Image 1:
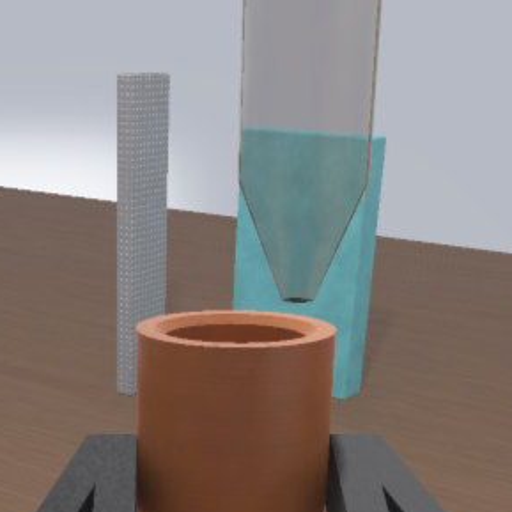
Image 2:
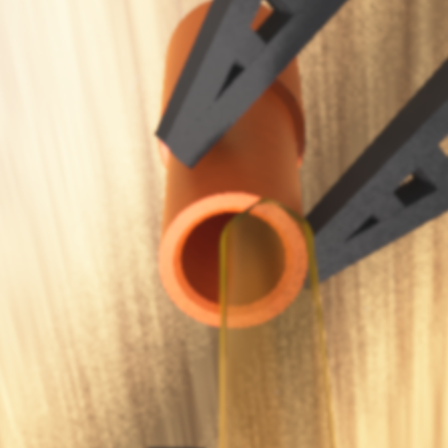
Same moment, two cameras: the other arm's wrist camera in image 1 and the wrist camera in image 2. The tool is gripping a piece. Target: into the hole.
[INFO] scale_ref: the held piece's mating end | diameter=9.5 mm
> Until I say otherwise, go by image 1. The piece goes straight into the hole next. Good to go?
No. Shift the piece 4.8 mm left and 7.7 mm away from the camera. Then guide it straight in.
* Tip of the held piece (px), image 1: [297, 300]
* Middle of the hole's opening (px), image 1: [235, 327]
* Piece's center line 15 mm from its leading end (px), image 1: [307, 84]
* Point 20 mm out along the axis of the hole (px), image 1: [242, 67]
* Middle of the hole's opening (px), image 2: [233, 263]
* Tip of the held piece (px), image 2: [265, 208]
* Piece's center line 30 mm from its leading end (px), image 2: [273, 368]
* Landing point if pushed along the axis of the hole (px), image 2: [264, 192]
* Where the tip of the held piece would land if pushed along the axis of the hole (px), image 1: [295, 346]
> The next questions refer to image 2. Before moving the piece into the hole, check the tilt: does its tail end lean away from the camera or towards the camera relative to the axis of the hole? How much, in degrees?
0.0°
